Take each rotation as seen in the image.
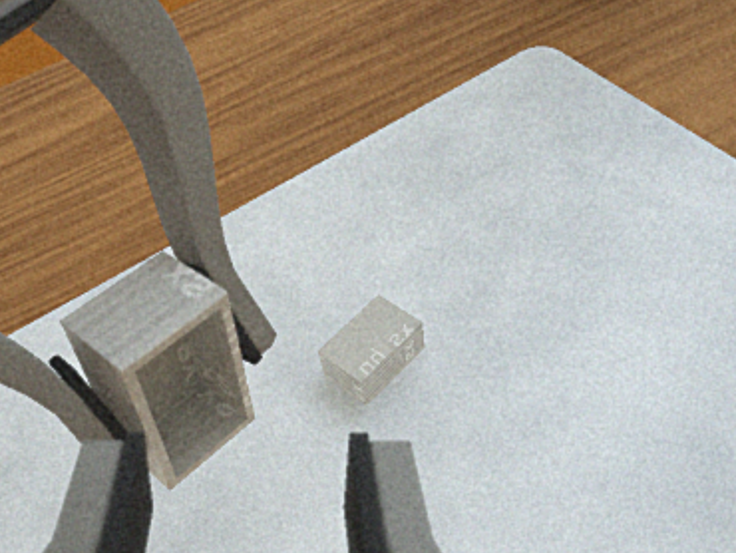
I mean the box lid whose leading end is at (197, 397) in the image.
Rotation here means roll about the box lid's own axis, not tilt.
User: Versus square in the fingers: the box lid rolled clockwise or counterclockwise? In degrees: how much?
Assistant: 8.7° clockwise

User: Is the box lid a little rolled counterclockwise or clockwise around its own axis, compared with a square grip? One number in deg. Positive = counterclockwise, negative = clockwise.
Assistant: -8.7
